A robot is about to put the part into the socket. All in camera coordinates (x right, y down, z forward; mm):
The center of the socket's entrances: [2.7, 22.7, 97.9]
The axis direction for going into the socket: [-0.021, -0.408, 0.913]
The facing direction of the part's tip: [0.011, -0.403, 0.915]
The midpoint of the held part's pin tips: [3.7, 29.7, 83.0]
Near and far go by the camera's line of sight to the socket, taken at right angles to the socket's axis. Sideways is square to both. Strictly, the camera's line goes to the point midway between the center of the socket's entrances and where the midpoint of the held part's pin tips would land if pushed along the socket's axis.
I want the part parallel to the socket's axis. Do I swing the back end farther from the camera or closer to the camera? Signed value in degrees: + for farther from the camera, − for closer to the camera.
0.5

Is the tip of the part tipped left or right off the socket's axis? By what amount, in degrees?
right, 1.8°

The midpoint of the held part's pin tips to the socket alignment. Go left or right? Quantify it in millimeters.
left, 0.6 mm
